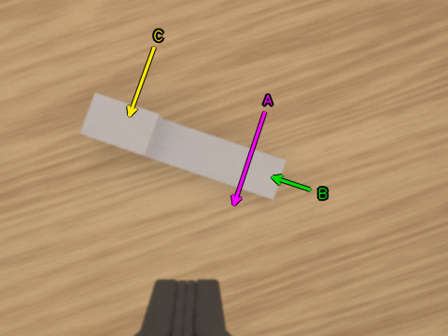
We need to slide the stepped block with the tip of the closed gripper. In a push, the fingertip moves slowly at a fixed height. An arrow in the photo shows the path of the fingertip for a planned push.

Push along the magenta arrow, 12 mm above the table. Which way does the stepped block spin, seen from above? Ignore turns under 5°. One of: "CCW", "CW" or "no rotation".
CW
